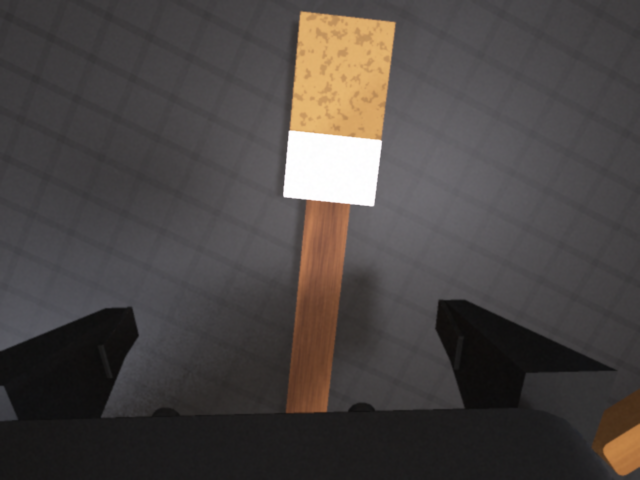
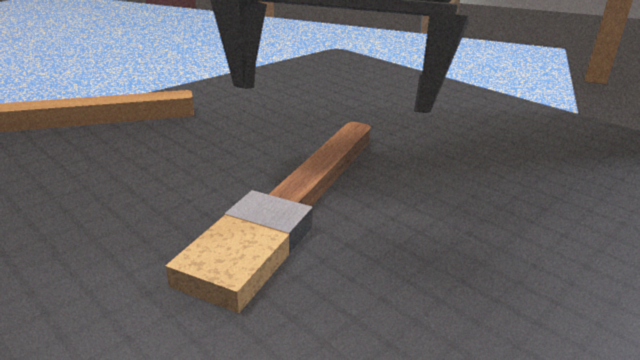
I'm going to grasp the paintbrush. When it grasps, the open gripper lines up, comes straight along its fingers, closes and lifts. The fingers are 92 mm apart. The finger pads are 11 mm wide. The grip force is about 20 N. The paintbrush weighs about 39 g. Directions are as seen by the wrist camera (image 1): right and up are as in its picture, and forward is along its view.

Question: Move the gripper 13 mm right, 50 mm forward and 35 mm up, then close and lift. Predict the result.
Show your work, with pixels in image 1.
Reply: Open fingertips: (218, 216) and (432, 211)
Their height above the table: 5 mm
Way in: clear.
The fingers overlap it by 8 mm from their tips.
Width at the pads: 28 mm
Once gripped, the pads press on it about 5° from head-on.
Weight: about 39 g
Center of mass: (326, 220)
The pads can hold that.
Answer: It's held firmly, and lifts cleanly.
